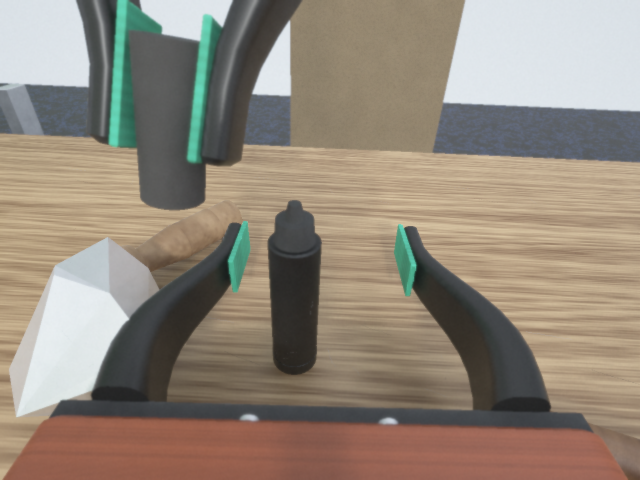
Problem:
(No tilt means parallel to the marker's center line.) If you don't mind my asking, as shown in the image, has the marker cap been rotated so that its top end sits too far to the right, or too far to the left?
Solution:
Its top end sits 9° too far to the right.

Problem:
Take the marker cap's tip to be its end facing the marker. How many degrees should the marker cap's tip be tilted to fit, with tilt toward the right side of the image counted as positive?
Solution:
9°

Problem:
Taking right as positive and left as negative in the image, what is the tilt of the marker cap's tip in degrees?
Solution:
-9°

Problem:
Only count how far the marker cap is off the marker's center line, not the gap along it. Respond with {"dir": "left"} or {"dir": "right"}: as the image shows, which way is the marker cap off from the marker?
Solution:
{"dir": "left"}

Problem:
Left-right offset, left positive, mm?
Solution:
35.3 mm

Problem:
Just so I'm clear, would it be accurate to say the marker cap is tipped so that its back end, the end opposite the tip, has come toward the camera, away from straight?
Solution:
No

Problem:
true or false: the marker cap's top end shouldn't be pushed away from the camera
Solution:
true

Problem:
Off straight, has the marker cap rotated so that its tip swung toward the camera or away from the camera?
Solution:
Toward the camera
